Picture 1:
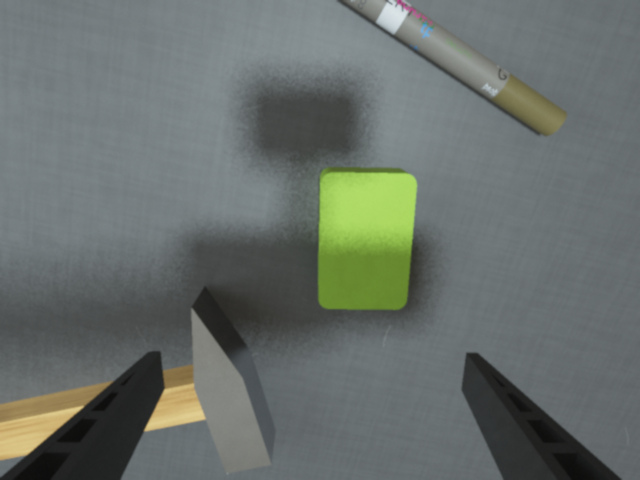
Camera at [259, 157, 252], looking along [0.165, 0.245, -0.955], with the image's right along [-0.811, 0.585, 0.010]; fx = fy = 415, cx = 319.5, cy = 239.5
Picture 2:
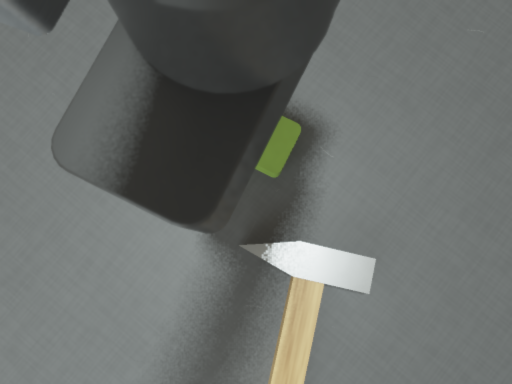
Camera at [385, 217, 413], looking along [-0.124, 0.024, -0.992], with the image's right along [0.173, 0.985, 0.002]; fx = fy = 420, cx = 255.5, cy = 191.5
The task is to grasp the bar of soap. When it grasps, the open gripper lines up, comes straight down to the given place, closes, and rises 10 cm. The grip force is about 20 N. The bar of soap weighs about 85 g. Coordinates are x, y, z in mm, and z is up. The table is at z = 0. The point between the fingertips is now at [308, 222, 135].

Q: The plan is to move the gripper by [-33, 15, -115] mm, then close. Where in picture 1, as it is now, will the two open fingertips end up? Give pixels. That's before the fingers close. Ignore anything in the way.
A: [290, 242] and [458, 243]

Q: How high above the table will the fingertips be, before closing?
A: 19 mm

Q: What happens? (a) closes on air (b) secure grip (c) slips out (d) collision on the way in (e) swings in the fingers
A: b
